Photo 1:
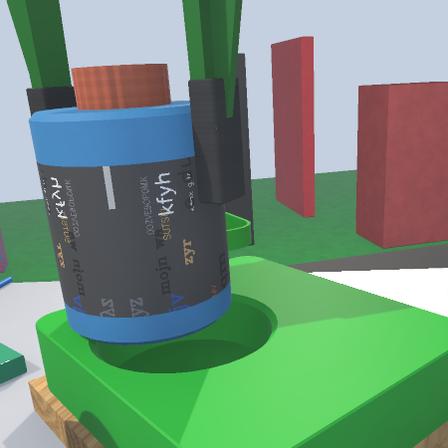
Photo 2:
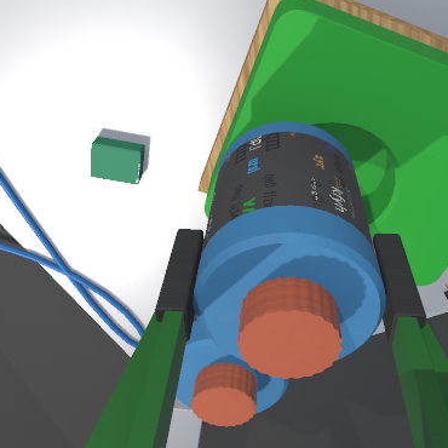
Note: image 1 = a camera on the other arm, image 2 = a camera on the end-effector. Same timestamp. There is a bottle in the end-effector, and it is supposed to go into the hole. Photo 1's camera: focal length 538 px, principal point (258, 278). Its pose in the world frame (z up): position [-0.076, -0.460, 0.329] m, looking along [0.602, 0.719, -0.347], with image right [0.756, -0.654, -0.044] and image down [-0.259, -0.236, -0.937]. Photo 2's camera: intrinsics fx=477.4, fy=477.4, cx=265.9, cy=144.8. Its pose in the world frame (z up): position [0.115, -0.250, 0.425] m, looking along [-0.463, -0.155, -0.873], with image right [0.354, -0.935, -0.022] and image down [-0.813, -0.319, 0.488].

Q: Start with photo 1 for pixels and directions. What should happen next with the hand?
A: Shift the bottle 10.8 mm to the right and 15.2 mm nearer to the camera. Then slide it straight in.
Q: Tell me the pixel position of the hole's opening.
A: (184, 325)
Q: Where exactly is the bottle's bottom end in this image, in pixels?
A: (152, 310)
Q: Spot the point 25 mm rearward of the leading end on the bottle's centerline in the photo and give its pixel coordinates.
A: (143, 245)
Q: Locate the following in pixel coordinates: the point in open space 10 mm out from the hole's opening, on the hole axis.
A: (182, 299)
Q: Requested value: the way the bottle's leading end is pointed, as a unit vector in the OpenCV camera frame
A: [0.05, 0.93, 0.36]
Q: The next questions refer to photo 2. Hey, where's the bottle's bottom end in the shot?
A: (286, 179)
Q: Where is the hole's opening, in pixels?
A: (326, 188)
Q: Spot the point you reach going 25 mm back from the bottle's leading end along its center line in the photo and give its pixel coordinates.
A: (286, 215)
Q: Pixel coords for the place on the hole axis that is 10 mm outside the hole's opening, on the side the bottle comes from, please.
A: (328, 201)
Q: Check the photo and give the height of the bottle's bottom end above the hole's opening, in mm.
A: 1.0
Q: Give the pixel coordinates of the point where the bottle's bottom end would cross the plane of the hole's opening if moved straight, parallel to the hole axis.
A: (286, 178)
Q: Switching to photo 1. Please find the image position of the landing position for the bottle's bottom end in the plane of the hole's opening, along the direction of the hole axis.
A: (152, 312)
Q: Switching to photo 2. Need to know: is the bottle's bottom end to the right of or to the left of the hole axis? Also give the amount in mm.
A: 17.3 mm left
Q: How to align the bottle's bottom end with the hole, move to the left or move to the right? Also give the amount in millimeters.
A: 17.3 mm right
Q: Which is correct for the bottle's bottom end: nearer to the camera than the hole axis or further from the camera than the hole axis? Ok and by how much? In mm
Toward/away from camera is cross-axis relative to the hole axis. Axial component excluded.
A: 6.8 mm nearer
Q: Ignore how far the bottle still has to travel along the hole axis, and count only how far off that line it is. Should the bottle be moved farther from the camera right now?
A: Yes
